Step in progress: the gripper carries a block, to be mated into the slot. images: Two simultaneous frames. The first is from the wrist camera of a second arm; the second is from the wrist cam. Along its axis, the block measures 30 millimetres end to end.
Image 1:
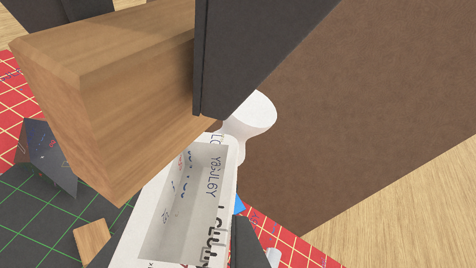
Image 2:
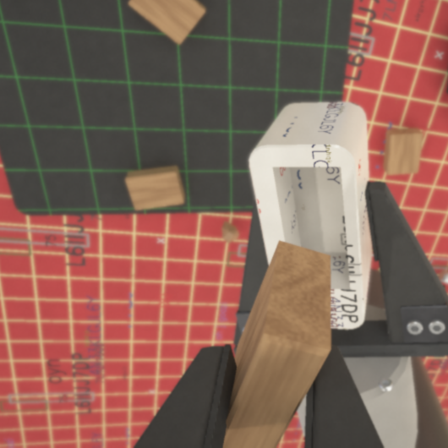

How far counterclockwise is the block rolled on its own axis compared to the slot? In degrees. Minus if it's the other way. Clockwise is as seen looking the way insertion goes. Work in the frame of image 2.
-25.4

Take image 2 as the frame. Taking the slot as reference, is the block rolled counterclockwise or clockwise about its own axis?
clockwise

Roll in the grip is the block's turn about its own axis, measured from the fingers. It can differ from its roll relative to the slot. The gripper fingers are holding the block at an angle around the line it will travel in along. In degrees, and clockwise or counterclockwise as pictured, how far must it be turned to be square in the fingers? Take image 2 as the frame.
21.4 degrees, counterclockwise

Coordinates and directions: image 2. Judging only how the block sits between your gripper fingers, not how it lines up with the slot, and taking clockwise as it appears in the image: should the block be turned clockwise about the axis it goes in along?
No

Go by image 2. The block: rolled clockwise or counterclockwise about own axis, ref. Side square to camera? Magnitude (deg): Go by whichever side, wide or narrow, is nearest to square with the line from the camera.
11.9° clockwise

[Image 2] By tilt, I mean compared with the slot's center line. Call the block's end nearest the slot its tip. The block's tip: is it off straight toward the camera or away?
Away, by 2.7°.

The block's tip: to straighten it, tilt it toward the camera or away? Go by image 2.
Toward, by 2.7°.

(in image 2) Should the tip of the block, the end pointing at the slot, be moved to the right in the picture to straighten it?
Yes

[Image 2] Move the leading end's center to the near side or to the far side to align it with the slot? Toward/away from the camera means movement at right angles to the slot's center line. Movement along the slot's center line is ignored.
near side

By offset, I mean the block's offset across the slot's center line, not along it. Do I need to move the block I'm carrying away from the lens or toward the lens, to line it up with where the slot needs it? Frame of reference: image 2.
I need to move it toward the lens.
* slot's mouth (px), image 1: [191, 191]
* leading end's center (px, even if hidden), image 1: [164, 138]
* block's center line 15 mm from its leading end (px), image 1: [162, 90]
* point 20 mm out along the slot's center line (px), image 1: [184, 152]
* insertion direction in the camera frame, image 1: [-0.04, 0.70, 0.71]
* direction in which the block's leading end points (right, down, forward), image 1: [-0.19, 0.67, 0.71]
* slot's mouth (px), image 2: [314, 232]
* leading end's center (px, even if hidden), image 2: [281, 301]
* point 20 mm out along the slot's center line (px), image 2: [300, 275]
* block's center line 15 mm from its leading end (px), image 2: [274, 347]
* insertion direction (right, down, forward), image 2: [0.14, -0.52, 0.84]
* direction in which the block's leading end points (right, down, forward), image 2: [-0.02, -0.53, 0.85]
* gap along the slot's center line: 27.3 mm
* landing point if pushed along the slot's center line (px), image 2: [303, 238]
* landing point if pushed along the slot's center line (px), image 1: [178, 196]
